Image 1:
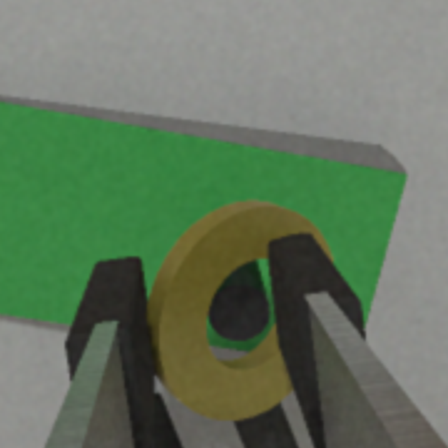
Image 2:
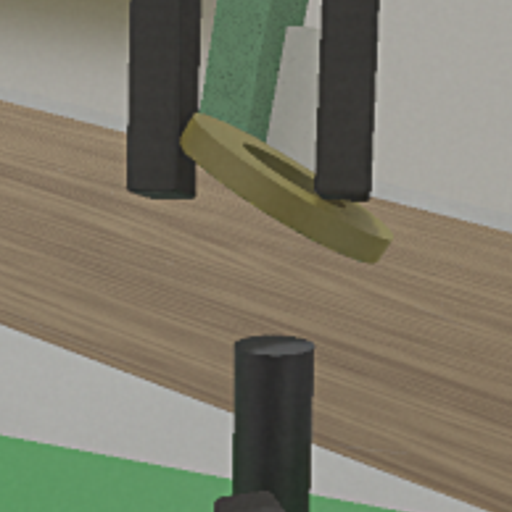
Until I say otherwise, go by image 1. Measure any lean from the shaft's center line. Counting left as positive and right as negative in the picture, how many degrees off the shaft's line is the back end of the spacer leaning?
-31.3°
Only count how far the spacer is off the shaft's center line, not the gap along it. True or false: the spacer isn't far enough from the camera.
True
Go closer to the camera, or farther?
Farther.
